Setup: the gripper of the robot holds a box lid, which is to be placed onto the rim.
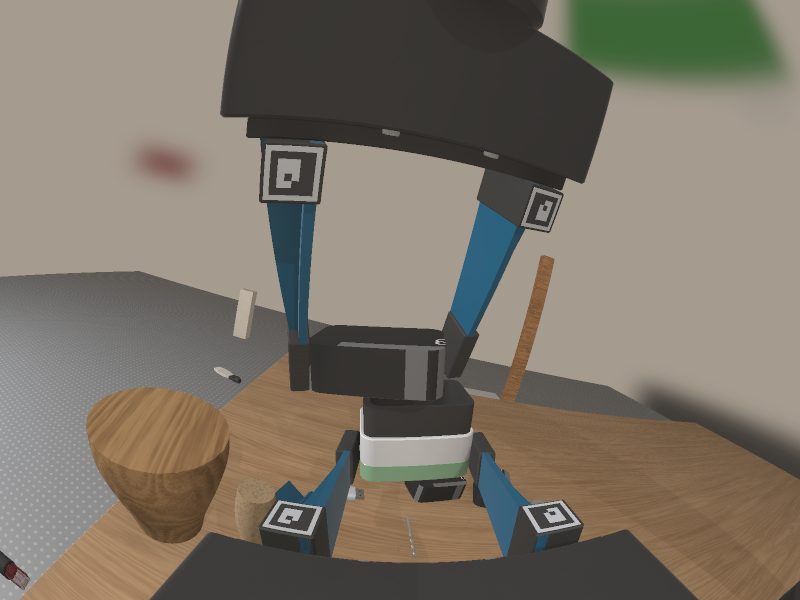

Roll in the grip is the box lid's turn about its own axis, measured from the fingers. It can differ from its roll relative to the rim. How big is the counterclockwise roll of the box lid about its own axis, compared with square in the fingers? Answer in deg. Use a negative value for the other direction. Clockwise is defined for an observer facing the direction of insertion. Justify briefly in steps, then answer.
Across its leading end, its midline runs from (319, 375) to (441, 383)
Square in the fingers, that would run from (316, 386) to (435, 373)
So it's rolled about 26° clockwise
Answer: -26
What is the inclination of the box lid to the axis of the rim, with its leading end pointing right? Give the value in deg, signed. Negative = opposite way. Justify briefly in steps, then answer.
Leading end at (378, 380)
20 mm back along its center line: (379, 340)
If it were straight, that would be at (380, 340)
The difference has a component of 1.0 px left
At about 2.12 px/mm, that's 1.0 / 2.12 = 0.5 mm
Its rear end leans asin(0.5 / 20) = 1° that way, so its leading end points right
Answer: 1
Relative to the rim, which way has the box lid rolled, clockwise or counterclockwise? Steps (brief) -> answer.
Across its leading end, its midline runs from (319, 375) to (441, 383)
Matched to the rim, that would run from (316, 380) to (440, 378)
So it's rolled about 12° clockwise
Answer: clockwise
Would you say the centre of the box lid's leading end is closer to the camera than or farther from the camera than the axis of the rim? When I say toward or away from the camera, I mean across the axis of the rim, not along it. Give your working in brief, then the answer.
Leading end at (378, 380), rim at (416, 392)
Gap along the axis ≈ 11.6 mm
Pushed straight on, it lands at (378, 401)
Its miss has a component of 11.3 px closer to the camera
Scale that way ≈ 0.79 px/mm
Offset = 11.3 / 0.79 = 14.3 mm
Answer: closer
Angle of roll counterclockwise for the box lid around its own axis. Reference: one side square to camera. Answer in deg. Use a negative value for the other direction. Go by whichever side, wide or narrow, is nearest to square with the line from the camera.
-9
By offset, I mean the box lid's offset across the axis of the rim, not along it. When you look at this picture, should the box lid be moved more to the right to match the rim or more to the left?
right
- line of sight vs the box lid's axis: 68°
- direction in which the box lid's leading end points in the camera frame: [-0.02, 0.99, 0.14]
